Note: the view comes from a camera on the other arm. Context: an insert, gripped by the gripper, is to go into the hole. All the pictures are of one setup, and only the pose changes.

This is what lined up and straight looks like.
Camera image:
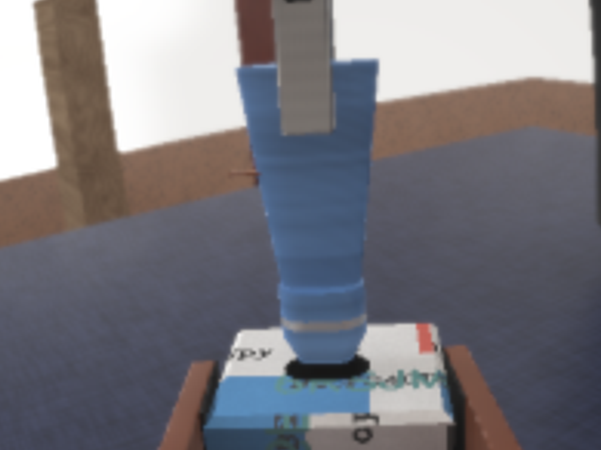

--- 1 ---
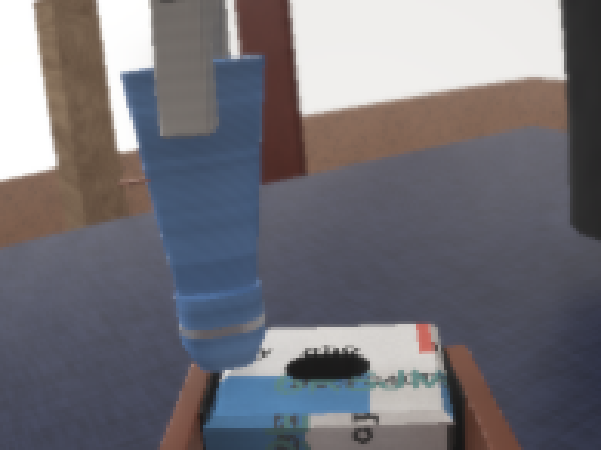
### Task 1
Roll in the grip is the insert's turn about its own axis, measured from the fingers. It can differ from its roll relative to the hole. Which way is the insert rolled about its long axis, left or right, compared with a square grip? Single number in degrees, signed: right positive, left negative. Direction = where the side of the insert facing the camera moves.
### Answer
19.8

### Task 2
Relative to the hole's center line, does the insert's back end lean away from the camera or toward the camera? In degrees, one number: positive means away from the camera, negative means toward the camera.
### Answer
0.2
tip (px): (227, 361)
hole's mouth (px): (327, 366)
